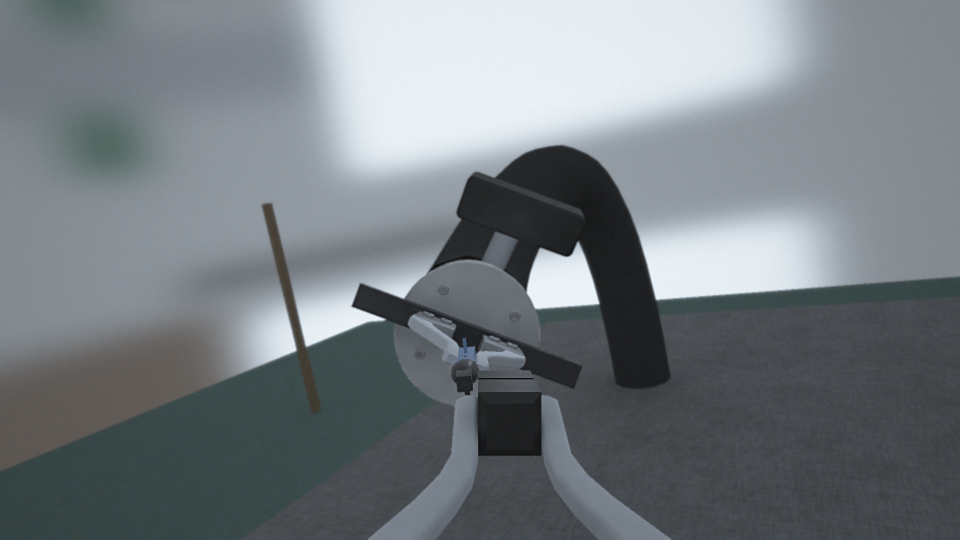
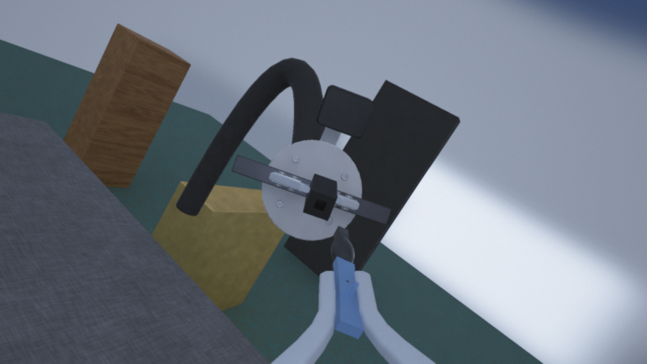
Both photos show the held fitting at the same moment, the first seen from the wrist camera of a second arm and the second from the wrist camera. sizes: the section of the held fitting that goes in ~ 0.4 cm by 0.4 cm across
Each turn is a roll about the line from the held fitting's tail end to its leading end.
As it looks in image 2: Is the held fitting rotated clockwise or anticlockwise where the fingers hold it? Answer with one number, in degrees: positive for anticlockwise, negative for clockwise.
-26
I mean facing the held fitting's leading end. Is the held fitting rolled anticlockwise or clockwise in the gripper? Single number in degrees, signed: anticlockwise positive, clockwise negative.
26
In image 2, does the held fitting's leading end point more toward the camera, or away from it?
away
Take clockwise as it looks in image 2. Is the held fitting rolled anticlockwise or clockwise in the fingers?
clockwise
